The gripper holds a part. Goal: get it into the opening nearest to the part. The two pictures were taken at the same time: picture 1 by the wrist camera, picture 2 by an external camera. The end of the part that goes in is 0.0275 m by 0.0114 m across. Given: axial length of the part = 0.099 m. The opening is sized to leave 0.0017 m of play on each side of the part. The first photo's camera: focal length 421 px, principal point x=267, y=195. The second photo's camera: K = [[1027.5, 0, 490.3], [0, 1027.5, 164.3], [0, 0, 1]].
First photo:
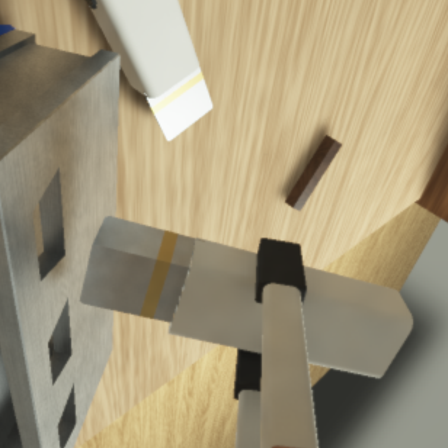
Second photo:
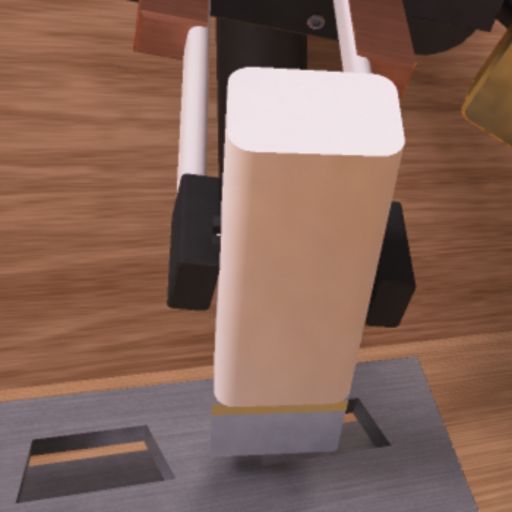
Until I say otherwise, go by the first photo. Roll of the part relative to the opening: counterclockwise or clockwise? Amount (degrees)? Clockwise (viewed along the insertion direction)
11.1° clockwise

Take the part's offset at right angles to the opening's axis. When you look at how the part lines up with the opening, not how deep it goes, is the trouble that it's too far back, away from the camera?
Yes

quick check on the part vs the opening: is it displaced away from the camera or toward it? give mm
away from the camera, 13.5 mm

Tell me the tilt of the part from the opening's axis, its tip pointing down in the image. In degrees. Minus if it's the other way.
-3.1

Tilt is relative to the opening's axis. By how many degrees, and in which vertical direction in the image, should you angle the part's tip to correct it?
3.1° down

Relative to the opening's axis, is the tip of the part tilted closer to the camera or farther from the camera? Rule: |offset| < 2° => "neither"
closer

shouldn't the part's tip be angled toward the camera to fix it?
no
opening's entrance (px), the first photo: x=50, y=230
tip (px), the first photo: x=91, y=262
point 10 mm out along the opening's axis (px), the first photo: x=88, y=238
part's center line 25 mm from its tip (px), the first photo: x=174, y=282
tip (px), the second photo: x=273, y=432
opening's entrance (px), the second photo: x=320, y=429
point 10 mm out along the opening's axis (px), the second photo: x=329, y=403
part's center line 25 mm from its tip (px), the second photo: x=281, y=370
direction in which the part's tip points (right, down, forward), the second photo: [-0.21, 0.69, 0.69]
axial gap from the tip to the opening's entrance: 8.7 mm
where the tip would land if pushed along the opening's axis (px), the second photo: x=266, y=454
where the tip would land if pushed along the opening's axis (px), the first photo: x=61, y=257
